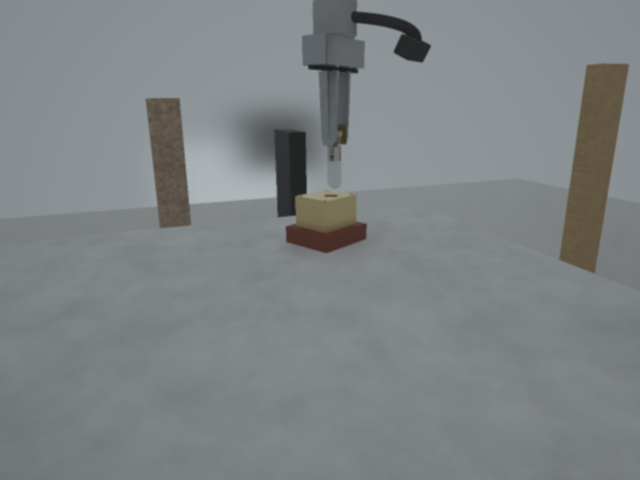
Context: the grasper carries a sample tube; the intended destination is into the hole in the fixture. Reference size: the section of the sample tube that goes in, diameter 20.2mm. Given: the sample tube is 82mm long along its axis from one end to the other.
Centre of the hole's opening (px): [331, 195]
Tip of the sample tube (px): [334, 188]
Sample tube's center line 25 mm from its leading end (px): [334, 171]
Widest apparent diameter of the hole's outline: 14 px
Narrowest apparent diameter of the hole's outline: 3 px
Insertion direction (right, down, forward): [0.01, 0.96, 0.27]
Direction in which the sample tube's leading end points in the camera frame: [0.03, 0.96, 0.26]
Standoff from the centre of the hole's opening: 1.13 cm
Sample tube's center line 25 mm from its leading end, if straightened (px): [334, 171]
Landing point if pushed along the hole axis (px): [334, 196]
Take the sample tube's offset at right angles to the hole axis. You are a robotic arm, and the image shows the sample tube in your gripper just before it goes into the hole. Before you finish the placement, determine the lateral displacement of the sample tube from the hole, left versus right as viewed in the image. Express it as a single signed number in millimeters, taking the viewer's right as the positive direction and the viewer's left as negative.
+5.2 mm
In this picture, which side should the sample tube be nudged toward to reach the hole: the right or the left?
It should be nudged toward the left.
